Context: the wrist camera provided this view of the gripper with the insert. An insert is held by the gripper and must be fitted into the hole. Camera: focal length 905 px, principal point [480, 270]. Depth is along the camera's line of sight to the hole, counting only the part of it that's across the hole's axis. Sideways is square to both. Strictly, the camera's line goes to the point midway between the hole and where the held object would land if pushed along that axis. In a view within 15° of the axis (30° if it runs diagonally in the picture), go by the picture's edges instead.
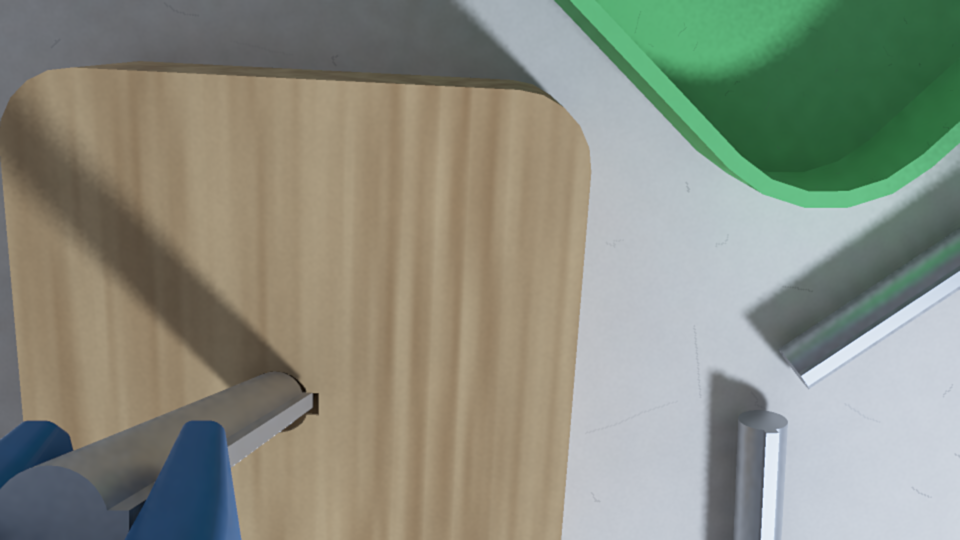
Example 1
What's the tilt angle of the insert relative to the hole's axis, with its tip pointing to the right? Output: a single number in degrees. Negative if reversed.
8

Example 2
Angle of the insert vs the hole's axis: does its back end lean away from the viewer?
No

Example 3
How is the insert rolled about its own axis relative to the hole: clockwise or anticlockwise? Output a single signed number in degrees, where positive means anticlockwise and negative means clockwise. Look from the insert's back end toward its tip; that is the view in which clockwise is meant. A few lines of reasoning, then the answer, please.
Across its tip, its midline runs from [274, 428] to [274, 371]
Matched to the hole, that would run from [273, 428] to [276, 371]
So it's rolled about 3° anticlockwise
So: 3

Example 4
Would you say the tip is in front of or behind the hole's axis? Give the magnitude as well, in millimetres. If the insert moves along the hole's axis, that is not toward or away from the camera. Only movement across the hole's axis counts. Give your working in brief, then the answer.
Tip at [274, 400], hole at [277, 402]
Gap along the axis ≈ 2.4 mm
Pushed straight in, it lands at [278, 393]
Its miss has a component of 7.9 px toward the viewer
Scale that way ≈ 6.08 px/mm
Offset = 7.9 / 6.08 = 1.3 mm
So: In front, 1.3 mm
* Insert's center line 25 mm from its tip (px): [228, 425]
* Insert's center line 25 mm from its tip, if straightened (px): [230, 481]
